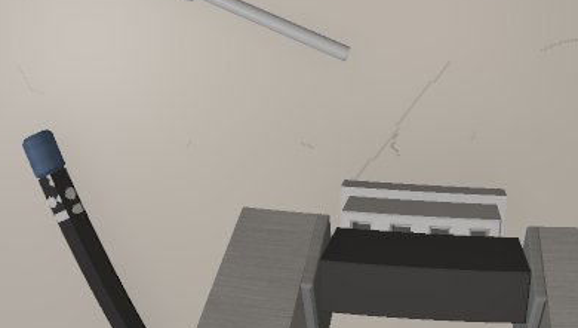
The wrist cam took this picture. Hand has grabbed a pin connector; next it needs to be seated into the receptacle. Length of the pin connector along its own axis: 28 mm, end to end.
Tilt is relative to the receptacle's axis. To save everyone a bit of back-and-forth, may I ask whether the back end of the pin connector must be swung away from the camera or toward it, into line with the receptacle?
Away

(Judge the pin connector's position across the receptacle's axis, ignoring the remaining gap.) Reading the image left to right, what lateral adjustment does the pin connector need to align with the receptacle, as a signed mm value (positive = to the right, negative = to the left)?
-1 mm
